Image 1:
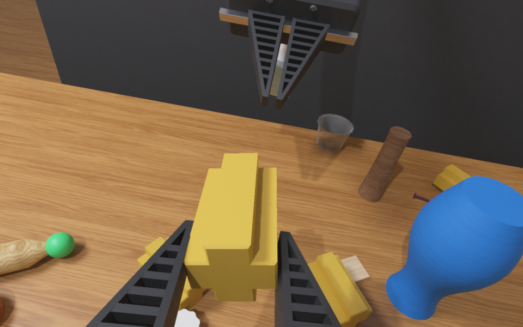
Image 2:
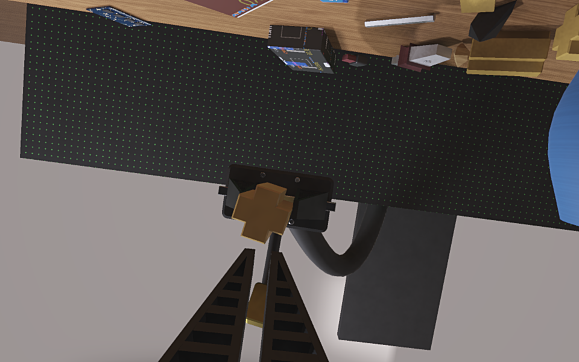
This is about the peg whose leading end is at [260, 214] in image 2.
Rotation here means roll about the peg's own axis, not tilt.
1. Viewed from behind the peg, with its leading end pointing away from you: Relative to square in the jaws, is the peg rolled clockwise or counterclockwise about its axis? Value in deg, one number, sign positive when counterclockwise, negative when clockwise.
10

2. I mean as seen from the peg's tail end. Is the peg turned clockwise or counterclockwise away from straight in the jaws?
counterclockwise

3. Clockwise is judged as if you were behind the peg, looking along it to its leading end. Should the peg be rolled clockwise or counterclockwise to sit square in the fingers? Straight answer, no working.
clockwise
